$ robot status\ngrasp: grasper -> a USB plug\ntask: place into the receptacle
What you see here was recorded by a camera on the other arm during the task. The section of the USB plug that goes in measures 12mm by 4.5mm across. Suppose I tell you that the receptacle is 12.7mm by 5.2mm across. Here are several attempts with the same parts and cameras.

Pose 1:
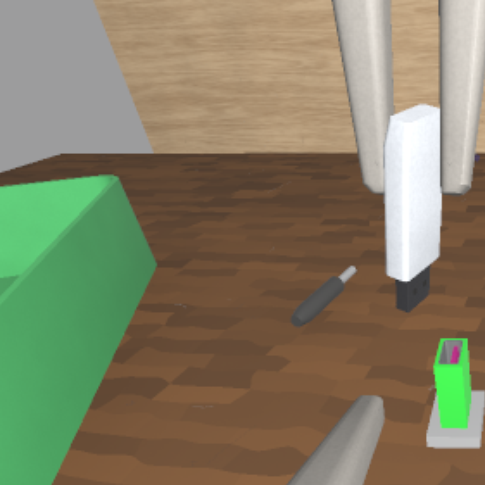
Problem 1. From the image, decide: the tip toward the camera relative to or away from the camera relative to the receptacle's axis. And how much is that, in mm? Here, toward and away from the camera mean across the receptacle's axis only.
Away, 12.1 mm

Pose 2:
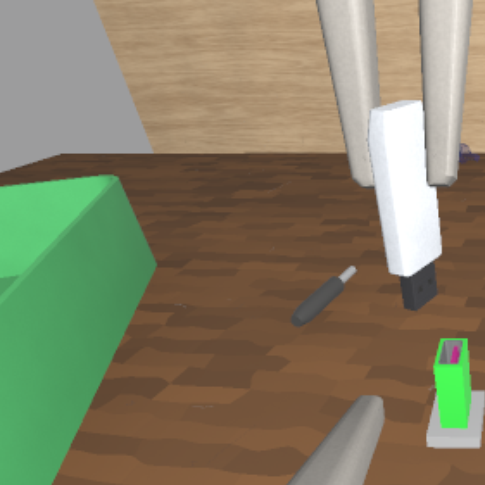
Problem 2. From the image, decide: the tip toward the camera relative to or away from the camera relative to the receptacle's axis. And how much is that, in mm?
Away, 11.2 mm

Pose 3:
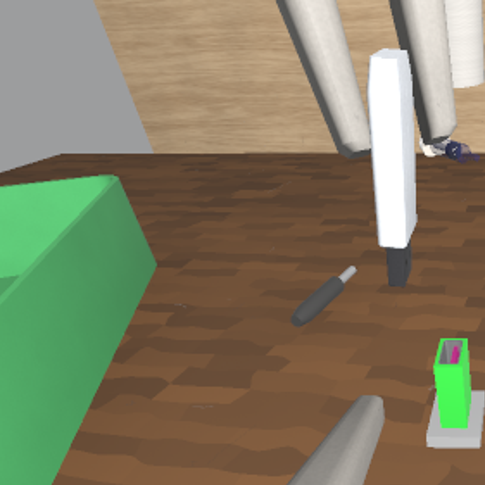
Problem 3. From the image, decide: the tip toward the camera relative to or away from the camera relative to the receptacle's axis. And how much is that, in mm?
Away, 5.0 mm

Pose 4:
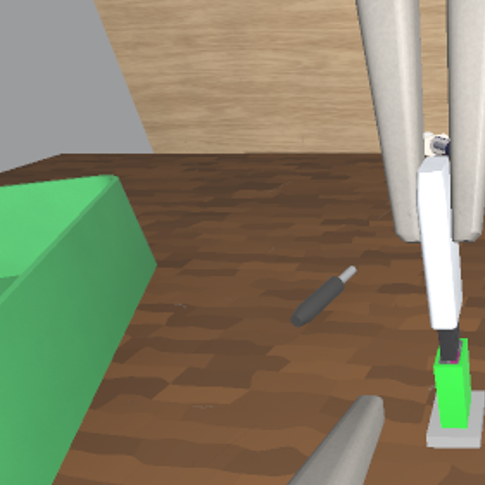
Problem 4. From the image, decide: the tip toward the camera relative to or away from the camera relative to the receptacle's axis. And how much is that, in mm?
0.0 mm

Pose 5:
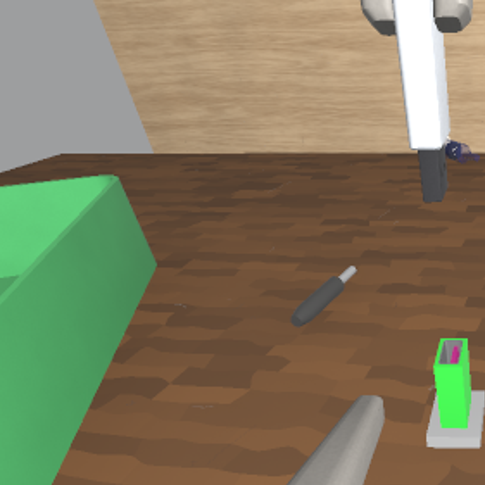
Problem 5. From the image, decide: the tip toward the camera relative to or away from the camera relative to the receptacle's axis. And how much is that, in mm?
0.0 mm

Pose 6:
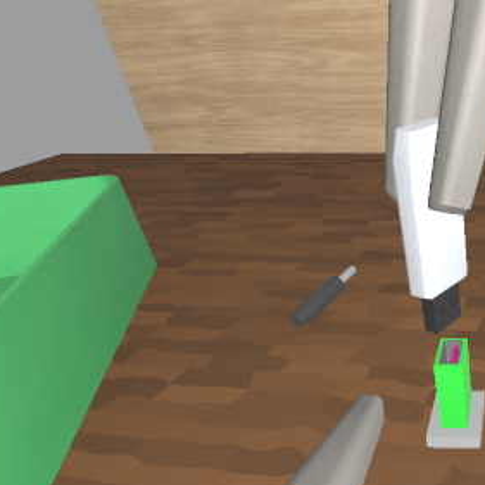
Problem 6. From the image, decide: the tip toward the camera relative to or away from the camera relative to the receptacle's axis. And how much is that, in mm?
Away, 1.6 mm
